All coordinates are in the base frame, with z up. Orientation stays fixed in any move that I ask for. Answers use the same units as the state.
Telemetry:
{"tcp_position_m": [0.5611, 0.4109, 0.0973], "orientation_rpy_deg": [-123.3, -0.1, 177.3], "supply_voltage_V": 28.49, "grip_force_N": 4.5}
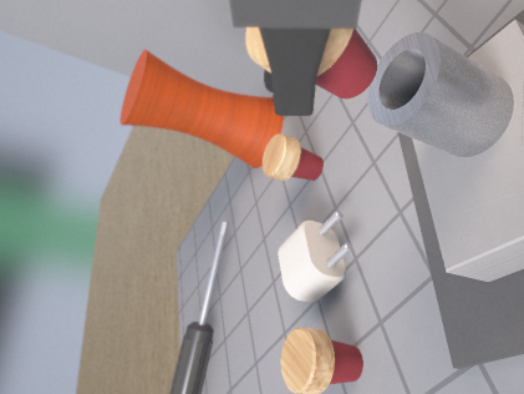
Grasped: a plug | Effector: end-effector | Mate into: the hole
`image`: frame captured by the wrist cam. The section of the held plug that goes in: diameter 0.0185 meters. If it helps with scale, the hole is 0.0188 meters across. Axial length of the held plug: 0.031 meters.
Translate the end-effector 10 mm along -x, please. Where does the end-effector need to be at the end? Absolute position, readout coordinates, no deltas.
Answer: [0.5511, 0.4109, 0.0973]

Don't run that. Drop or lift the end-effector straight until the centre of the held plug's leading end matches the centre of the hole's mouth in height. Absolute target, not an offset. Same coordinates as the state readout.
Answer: [0.5611, 0.4109, 0.0808]

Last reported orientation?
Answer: [-123.3, -0.1, 177.3]
